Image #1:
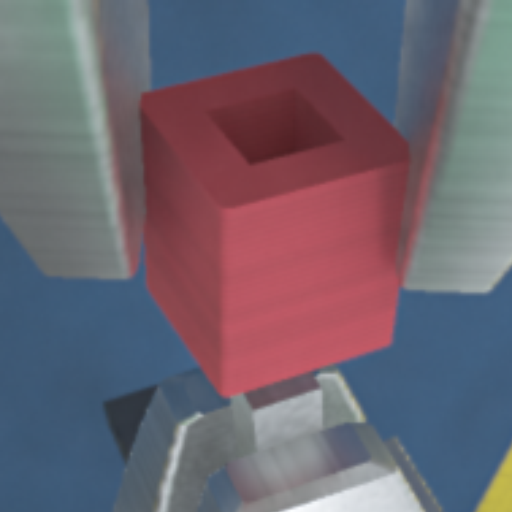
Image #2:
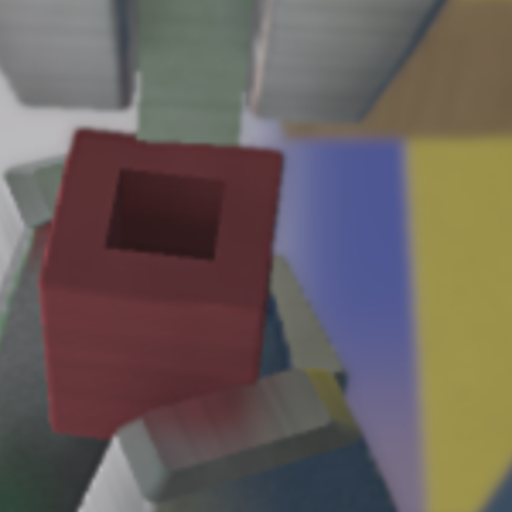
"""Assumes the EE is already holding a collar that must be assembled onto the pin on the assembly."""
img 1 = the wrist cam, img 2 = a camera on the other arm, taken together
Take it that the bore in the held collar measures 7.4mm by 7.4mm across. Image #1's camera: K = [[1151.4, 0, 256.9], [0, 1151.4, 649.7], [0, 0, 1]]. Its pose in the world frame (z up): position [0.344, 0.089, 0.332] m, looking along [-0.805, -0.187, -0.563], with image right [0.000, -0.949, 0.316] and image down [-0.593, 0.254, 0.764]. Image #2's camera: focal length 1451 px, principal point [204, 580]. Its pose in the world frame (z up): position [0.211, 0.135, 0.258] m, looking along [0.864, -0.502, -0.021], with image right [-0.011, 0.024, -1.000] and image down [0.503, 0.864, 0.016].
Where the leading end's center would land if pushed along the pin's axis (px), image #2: [169, 115]
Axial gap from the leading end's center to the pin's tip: 8 mm
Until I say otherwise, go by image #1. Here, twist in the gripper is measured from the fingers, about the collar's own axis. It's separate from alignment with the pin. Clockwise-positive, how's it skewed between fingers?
-28°
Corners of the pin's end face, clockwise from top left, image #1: [226, 363], [293, 341], [322, 388], [252, 411]
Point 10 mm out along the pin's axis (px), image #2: [184, 230]
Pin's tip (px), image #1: [273, 375]
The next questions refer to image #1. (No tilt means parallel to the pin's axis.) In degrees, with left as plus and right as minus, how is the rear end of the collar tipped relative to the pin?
-5°
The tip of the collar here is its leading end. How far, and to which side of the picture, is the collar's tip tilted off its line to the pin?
5° to the left
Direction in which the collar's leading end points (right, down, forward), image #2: [0.04, -0.49, -0.87]
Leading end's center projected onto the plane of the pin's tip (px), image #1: [272, 387]
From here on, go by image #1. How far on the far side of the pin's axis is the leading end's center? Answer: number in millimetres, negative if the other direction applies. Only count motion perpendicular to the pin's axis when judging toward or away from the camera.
-1
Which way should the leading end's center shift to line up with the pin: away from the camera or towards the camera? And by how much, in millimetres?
Away, 1 mm
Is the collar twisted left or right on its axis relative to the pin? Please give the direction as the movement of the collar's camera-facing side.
Right
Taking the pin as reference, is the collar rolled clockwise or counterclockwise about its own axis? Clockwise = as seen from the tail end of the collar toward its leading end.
Counterclockwise
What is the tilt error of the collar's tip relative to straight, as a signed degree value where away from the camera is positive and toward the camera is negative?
-2°
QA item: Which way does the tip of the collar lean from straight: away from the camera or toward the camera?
The tip leans 2° toward the camera.
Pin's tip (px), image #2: [190, 110]
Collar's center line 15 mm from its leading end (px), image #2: [162, 351]
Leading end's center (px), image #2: [166, 213]
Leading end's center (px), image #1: [266, 316]
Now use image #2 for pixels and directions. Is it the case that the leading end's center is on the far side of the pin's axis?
No
